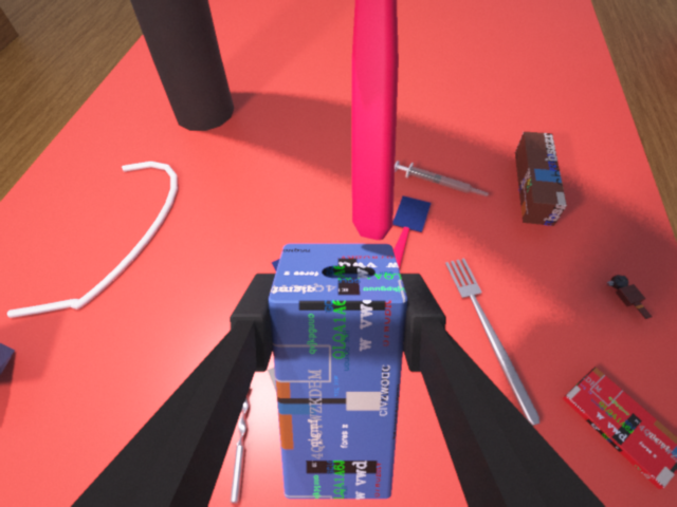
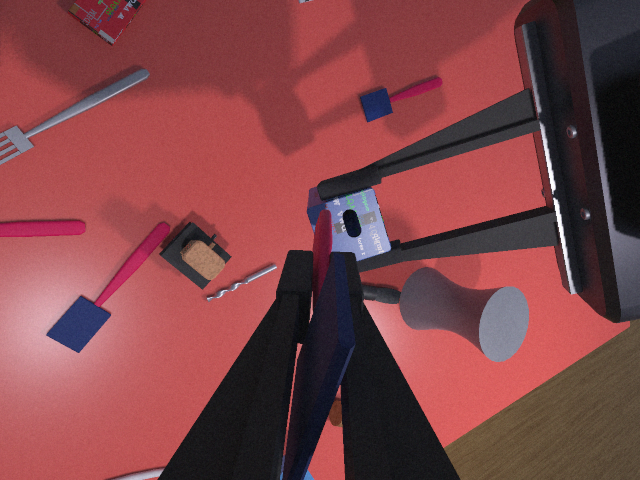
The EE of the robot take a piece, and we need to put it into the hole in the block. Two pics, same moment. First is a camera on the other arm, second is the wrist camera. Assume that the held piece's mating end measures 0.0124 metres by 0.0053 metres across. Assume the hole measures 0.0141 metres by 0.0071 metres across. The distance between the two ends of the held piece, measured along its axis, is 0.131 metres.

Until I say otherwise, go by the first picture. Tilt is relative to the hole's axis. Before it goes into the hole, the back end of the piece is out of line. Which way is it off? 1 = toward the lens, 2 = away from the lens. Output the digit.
2
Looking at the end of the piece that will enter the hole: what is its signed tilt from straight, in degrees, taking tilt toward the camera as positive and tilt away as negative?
2°
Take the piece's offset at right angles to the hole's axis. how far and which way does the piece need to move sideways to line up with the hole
6.1 mm left
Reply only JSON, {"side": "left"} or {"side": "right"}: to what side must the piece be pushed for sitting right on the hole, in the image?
{"side": "left"}
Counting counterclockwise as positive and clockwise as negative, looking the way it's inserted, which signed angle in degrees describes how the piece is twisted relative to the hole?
-36°
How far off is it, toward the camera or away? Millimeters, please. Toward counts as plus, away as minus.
-12.7 mm
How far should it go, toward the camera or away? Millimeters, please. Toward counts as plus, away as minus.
+12.7 mm
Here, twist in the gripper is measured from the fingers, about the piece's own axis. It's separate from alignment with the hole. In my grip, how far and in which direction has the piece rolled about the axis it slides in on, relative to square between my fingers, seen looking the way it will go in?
15° clockwise
